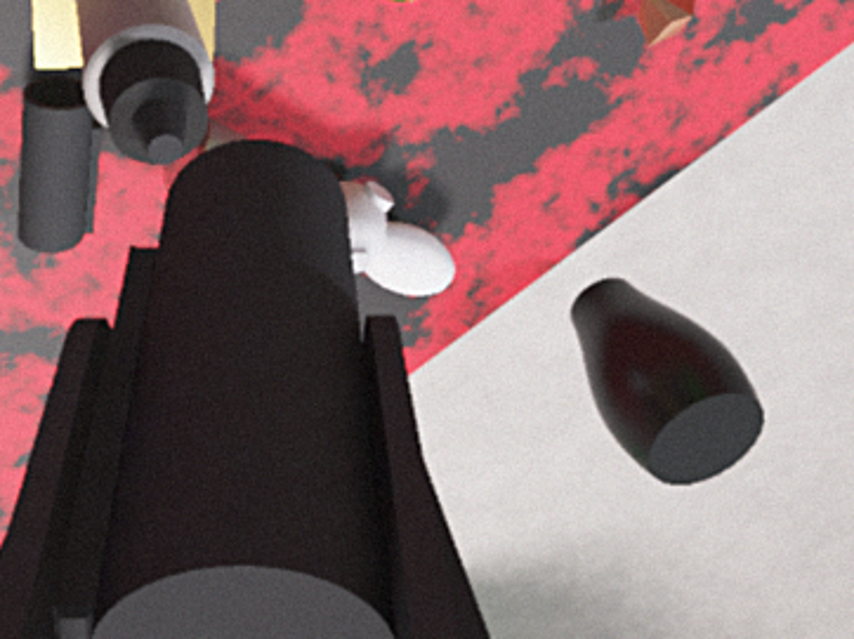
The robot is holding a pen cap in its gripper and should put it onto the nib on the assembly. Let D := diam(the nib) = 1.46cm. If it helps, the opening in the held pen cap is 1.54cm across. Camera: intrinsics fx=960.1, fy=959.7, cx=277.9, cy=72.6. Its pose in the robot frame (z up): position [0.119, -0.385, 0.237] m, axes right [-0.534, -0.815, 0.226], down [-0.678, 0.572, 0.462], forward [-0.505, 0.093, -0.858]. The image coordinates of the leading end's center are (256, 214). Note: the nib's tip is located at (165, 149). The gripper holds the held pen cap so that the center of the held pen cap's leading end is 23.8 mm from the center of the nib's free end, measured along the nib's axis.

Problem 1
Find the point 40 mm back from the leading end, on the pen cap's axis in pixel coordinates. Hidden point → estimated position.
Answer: (245, 582)
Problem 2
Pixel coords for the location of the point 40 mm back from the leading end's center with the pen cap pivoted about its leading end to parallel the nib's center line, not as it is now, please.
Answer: (380, 569)
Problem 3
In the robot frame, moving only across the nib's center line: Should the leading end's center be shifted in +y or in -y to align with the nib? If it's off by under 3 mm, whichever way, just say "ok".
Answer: +y
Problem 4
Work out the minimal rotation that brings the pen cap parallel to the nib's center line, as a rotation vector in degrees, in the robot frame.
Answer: [11, -7, 0]
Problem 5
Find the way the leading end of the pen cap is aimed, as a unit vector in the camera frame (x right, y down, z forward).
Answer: [0.00, -0.47, 0.88]
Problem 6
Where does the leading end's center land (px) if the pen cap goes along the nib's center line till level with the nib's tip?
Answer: (216, 101)
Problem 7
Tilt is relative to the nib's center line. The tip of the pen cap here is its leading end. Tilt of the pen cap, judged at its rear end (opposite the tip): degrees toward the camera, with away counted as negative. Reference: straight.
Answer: 2.9°
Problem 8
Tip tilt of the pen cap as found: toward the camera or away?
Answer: As found, the tip is tilted 2.9° away from the camera.
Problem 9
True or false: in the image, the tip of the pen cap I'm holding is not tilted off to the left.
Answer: True
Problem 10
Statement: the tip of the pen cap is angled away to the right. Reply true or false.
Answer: true
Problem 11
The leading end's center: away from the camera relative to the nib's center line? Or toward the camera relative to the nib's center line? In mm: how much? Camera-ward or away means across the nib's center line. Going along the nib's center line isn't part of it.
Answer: toward, 5 mm
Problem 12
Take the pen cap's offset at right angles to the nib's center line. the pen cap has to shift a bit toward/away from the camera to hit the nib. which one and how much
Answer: away, 5 mm
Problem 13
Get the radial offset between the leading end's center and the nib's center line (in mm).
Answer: 9 mm
